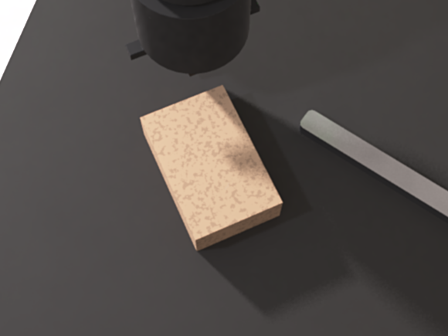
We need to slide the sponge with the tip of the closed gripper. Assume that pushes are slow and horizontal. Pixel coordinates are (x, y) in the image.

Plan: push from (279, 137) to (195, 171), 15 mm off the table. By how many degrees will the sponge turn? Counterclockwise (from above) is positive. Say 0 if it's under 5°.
0
